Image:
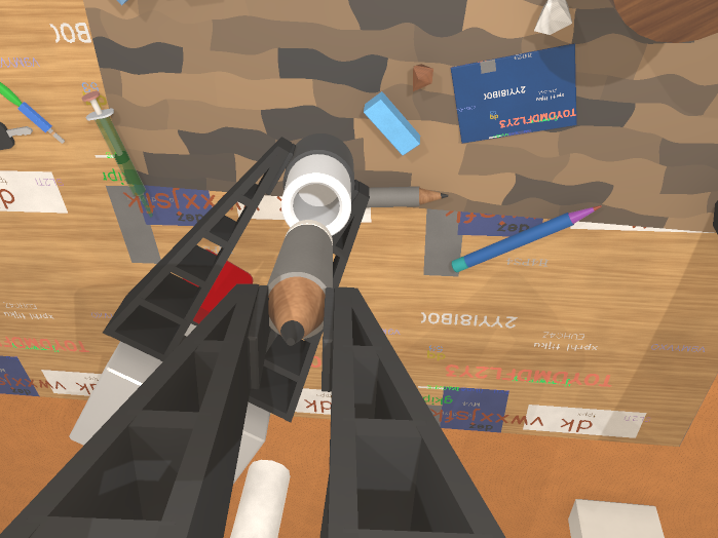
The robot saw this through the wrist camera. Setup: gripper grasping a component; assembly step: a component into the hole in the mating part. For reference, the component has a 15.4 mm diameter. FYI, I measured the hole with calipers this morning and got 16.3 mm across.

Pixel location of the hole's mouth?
(316, 207)
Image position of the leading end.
(308, 242)
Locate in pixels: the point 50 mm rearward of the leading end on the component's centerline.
(300, 286)
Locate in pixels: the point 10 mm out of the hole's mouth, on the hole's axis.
(315, 217)
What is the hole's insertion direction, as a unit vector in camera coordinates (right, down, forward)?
[0.03, -0.42, 0.91]
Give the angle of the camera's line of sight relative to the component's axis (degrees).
12°
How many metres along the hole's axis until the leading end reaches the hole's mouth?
0.0213 m
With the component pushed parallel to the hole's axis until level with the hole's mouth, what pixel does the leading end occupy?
(311, 218)
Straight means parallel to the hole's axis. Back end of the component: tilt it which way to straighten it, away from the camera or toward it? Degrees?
Away from the camera, 12°
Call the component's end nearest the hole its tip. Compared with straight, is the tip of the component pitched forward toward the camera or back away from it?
The tip is pitched back away from the camera.
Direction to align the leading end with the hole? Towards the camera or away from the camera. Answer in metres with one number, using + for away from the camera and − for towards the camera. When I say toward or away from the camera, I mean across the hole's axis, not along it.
-0.0043
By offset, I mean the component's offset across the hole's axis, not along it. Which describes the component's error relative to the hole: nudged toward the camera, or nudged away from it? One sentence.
It's nudged away from the camera.
